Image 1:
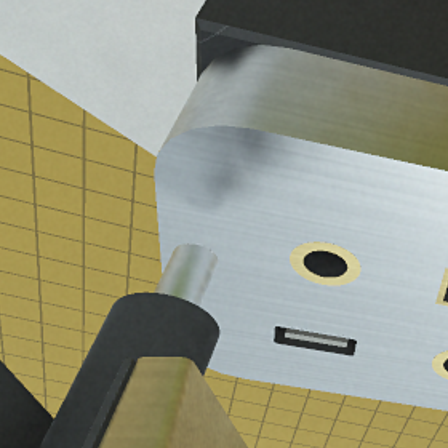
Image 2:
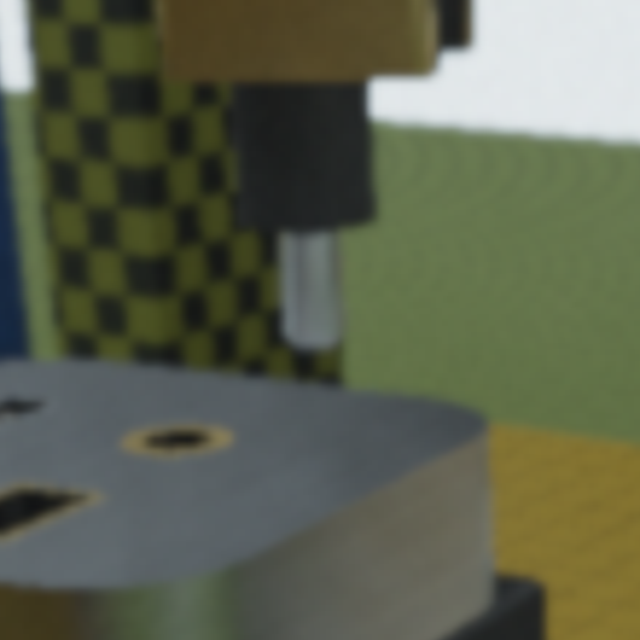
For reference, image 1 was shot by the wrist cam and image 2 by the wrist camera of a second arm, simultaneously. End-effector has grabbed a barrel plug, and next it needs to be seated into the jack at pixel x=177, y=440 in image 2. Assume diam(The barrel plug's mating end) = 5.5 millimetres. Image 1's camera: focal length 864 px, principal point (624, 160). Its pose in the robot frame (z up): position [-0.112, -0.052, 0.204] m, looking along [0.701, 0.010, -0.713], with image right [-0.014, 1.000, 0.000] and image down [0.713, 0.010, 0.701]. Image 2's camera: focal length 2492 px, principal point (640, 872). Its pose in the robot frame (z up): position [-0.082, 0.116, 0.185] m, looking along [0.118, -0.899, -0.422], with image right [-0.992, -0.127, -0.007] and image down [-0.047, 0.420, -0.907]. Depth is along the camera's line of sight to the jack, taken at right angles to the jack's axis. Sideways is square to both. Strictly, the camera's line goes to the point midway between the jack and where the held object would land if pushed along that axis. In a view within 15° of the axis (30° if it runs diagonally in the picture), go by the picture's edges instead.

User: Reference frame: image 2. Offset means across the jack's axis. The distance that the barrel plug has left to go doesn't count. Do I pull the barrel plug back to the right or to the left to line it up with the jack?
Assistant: left
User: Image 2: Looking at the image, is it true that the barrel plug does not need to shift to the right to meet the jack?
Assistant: Yes
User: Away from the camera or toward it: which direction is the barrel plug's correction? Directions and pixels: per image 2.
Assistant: Toward the camera.
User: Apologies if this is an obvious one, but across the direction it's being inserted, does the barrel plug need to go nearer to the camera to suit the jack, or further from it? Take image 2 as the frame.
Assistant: nearer
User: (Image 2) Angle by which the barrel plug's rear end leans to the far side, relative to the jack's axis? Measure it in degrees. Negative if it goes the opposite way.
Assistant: 0
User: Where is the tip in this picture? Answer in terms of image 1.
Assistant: (198, 252)
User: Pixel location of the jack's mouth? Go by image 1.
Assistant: (325, 264)
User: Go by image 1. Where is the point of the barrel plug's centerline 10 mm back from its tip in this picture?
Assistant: (169, 316)
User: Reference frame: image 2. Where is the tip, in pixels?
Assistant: (316, 342)
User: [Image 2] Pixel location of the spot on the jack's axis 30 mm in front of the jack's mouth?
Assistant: (146, 87)
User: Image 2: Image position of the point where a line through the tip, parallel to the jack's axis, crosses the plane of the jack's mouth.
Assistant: (320, 407)
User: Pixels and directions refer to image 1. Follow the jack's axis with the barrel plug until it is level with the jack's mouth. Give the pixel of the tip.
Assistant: (213, 217)
